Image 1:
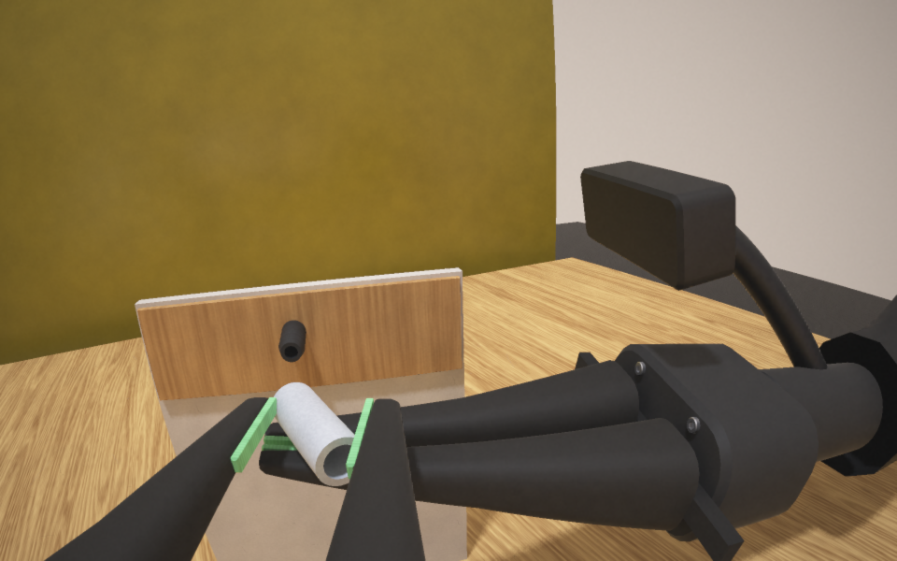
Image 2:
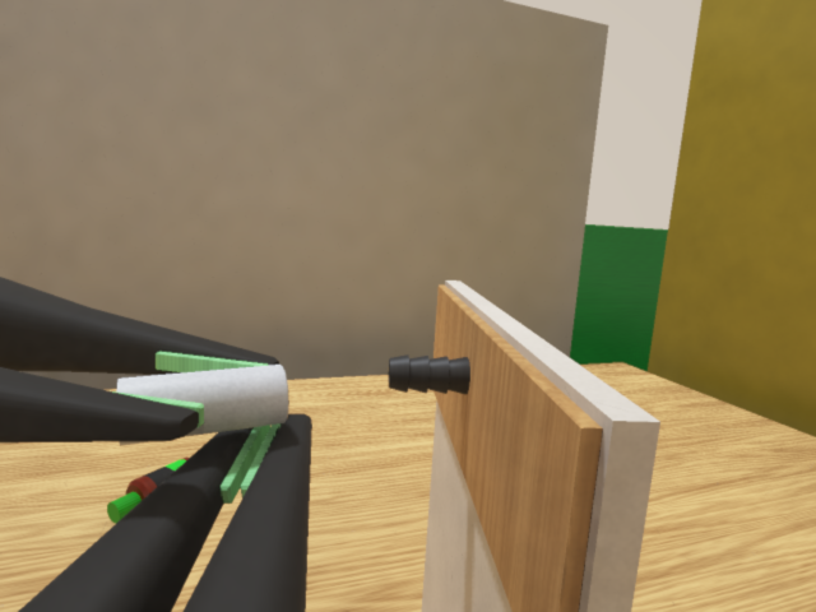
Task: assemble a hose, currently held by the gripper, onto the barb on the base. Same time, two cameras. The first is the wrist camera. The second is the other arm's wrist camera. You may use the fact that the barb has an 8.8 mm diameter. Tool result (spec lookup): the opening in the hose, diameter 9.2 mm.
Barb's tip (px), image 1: [291, 352]
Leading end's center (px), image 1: [293, 403]
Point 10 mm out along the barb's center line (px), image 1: [289, 365]
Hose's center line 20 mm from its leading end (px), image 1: [321, 437]
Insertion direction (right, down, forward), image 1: [-0.24, -0.29, 0.93]
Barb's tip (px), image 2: [388, 373]
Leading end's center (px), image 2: [282, 393]
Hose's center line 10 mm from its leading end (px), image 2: [236, 398]
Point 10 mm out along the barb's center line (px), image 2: [345, 371]
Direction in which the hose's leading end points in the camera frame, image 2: [0.89, -0.03, 0.45]
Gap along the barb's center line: 23.8 mm
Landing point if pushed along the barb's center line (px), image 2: [387, 396]
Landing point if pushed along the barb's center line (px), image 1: [296, 367]
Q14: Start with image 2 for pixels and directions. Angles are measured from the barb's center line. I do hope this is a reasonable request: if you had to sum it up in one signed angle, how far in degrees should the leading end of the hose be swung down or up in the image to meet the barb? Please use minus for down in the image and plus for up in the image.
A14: -8°
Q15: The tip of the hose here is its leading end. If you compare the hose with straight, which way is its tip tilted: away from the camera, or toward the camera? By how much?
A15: Away from the camera, 21 degrees
